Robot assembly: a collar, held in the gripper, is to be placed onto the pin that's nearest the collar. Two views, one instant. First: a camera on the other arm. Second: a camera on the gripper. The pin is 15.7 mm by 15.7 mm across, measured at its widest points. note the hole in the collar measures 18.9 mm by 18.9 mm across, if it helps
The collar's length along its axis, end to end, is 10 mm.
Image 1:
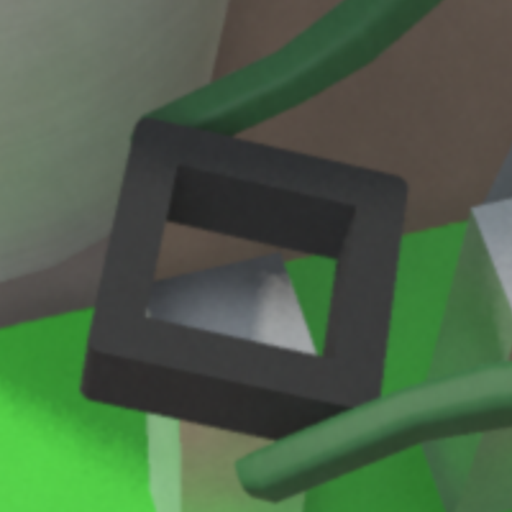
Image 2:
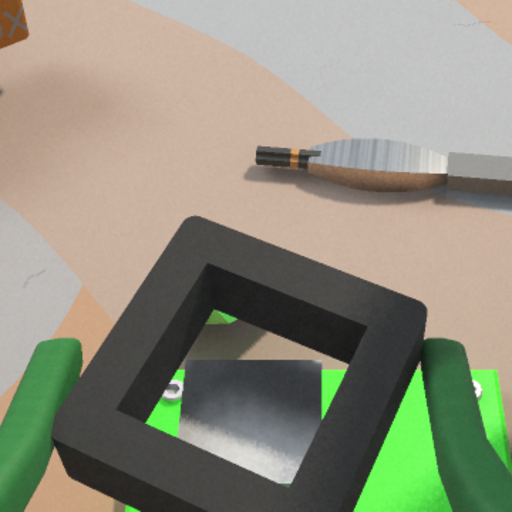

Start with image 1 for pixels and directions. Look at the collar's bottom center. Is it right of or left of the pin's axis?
right

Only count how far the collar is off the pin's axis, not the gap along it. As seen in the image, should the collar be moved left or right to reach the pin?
Left

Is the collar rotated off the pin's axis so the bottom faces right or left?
left

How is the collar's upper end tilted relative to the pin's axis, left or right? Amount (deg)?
8° right

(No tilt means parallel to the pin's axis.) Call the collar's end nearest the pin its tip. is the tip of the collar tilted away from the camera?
no

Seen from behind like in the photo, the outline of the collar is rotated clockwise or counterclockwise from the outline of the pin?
clockwise

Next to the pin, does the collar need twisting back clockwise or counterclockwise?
counterclockwise

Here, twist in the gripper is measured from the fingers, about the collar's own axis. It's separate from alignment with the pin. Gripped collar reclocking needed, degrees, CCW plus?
+25°

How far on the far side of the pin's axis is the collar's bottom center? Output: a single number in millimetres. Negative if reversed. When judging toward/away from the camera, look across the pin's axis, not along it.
0
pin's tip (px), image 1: x=231, y=328
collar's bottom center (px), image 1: x=238, y=312
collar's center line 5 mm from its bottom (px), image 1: x=246, y=286
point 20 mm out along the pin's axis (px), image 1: x=236, y=219
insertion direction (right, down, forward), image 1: [-0.03, 0.38, 0.93]
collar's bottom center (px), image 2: x=249, y=410
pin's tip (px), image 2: x=250, y=418
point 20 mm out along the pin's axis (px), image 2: x=243, y=301
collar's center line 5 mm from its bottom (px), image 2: x=247, y=388
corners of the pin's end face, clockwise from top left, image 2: x=185, y=360, x=322, y=360, x=322, y=483, x=172, y=483
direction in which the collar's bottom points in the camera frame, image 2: [0.01, 0.65, 0.76]
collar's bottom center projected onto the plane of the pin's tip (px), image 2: x=250, y=424
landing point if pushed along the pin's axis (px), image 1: x=237, y=326

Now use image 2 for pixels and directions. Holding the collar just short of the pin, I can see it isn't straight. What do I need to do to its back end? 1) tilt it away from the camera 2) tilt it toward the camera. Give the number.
1
